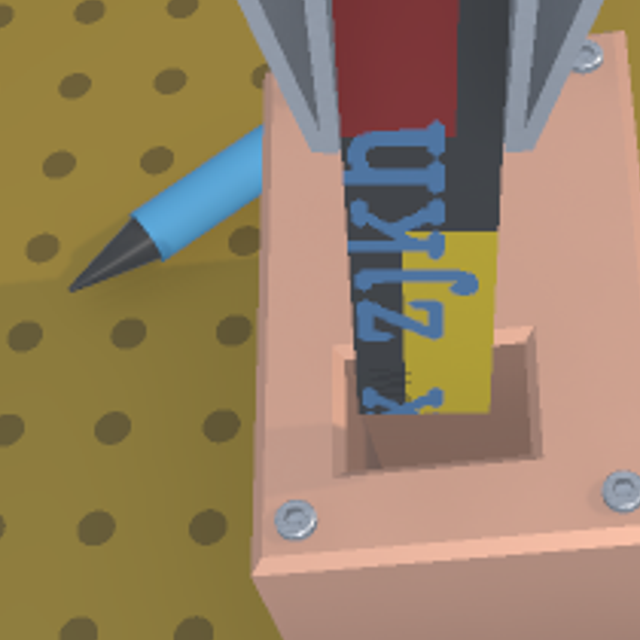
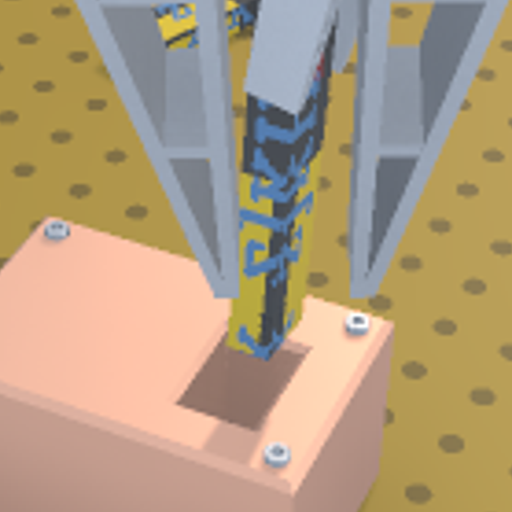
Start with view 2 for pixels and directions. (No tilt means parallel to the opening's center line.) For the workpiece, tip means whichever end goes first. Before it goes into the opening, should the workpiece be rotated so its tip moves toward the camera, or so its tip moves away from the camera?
It should be rotated so its tip moves away from the camera.

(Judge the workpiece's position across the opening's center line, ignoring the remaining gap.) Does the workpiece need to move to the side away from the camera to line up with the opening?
Yes

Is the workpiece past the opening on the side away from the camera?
No

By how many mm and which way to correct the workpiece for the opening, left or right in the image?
4.2 mm left

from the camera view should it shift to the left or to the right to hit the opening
to the left

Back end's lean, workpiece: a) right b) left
a

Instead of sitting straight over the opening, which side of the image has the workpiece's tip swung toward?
Left

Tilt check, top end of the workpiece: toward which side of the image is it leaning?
Right
